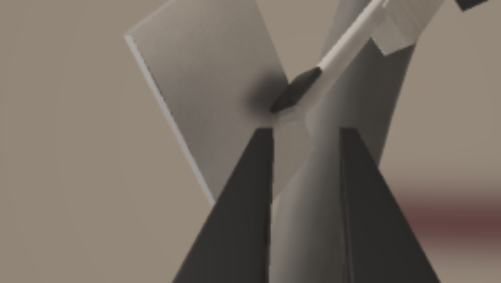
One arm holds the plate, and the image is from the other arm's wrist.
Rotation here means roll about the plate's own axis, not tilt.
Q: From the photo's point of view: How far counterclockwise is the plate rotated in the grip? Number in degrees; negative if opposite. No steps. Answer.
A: -19
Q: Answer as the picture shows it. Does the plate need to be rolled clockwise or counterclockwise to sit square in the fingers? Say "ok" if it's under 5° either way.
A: counterclockwise
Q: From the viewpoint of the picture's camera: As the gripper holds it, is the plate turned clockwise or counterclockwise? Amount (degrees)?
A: 19° clockwise
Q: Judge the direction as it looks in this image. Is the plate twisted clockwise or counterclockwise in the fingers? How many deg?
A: 19° clockwise
